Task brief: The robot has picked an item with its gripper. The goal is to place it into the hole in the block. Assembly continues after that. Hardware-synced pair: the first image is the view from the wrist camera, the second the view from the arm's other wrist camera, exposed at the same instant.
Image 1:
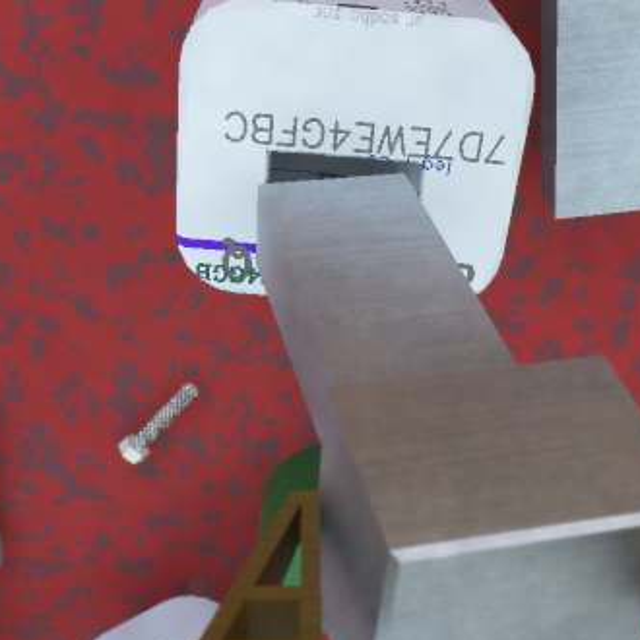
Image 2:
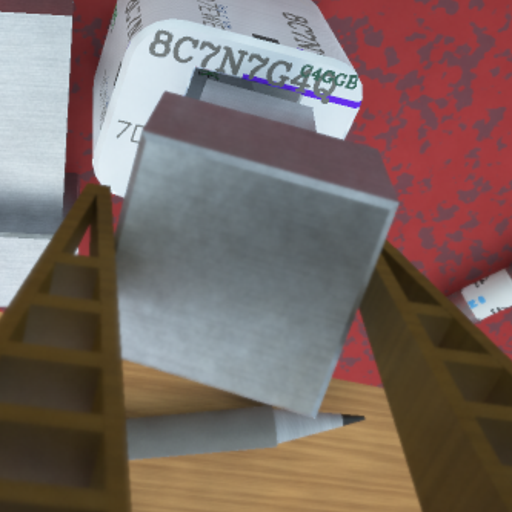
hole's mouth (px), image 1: [341, 205]
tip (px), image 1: [329, 219]
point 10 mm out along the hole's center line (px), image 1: [343, 225]
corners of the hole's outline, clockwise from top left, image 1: [268, 151], [423, 164], [410, 257], [262, 245]
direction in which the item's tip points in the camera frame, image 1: [-0.23, -0.69, 0.69]
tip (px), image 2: [250, 123]
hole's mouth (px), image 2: [236, 111]
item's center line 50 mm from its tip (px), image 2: [242, 190]
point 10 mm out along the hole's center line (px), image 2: [242, 131]
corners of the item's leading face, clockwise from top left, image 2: [207, 78], [312, 107], [292, 168], [189, 139]
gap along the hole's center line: 6.0 mm
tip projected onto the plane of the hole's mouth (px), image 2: [246, 112]
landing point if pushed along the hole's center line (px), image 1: [328, 207]
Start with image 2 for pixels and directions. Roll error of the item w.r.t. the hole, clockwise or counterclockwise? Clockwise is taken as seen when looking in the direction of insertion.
counterclockwise
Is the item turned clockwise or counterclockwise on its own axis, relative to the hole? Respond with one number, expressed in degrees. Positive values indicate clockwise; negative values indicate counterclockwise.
-3
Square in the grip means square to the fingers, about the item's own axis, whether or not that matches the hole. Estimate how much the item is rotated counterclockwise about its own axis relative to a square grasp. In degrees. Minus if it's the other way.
-3
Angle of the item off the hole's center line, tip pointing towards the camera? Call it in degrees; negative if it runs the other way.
-17
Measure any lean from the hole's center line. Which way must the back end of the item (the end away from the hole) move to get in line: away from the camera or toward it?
Away from the camera
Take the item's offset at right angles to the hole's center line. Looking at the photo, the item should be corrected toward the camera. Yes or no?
Yes
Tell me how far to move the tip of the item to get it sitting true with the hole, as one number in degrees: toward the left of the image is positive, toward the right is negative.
6°
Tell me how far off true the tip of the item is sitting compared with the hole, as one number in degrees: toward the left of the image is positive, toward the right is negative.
-6°
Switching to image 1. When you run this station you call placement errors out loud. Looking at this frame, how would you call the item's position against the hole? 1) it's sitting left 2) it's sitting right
1
